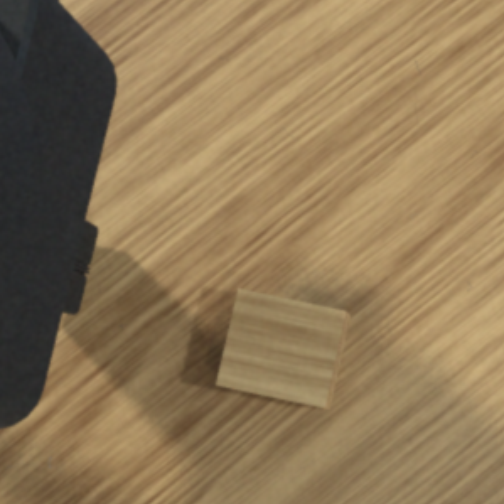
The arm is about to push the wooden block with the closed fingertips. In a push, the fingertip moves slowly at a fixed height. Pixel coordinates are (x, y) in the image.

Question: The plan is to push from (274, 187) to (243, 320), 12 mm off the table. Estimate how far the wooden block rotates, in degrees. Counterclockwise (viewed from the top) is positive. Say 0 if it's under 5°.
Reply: 41
